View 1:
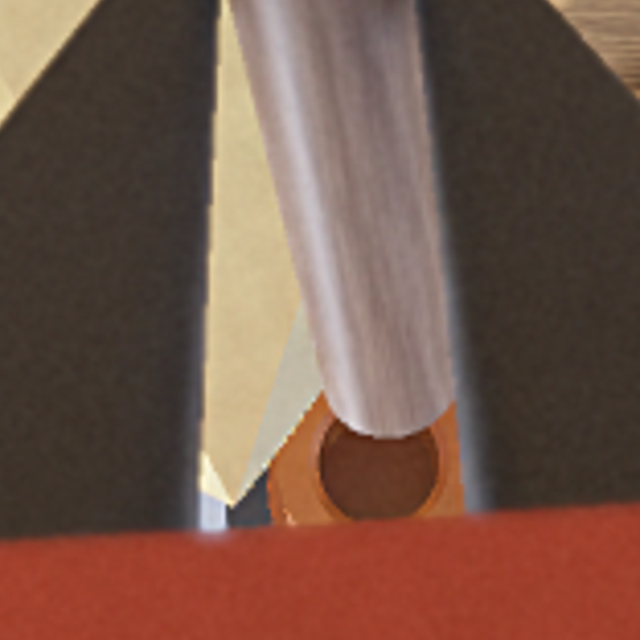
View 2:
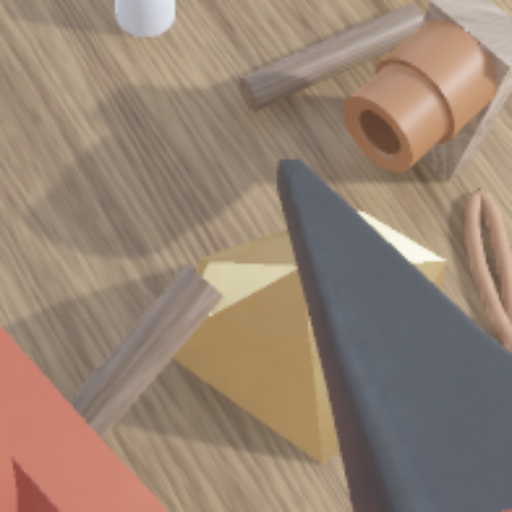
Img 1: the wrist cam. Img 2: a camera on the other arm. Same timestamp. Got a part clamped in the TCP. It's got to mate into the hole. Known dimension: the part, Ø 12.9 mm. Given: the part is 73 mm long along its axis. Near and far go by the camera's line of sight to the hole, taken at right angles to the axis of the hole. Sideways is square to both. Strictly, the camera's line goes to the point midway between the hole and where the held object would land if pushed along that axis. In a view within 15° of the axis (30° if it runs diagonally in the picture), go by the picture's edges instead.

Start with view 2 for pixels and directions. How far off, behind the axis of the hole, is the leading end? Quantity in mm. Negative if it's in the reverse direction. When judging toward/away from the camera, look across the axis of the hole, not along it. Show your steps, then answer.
Leading end at (205, 280), hole at (377, 134)
Gap along the axis ≈ 67.5 mm
Pushed straight in, it lands at (378, 128)
Its miss has a component of 5.0 px toward the viewer
Scale that way ≈ 1.7 px/mm
Offset = 5.0 / 1.7 = 2.9 mm
So: -2.9

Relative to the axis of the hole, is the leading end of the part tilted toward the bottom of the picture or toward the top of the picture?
up

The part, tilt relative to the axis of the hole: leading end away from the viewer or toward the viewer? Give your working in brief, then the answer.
If it were straight, the part would be seen about 74° from end-on
It's seen about 89° from end-on
Its rear end leans 89 - 74 = 15° away from the viewer, so its leading end points toward the viewer
So: toward
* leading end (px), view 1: (391, 371)
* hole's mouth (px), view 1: (378, 459)
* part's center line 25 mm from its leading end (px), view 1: (363, 219)
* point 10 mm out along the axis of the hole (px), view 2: (353, 155)
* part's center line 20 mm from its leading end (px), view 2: (155, 339)
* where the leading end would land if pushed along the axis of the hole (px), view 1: (382, 485)
